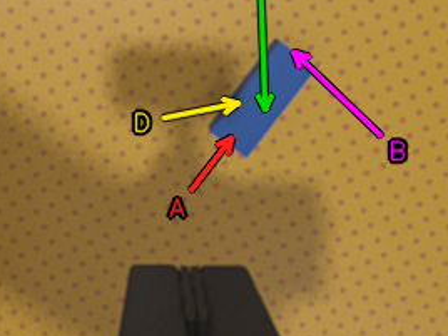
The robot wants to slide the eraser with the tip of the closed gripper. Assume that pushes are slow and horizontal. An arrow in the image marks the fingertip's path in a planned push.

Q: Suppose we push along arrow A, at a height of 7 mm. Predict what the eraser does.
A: It slides along with almost no turn.
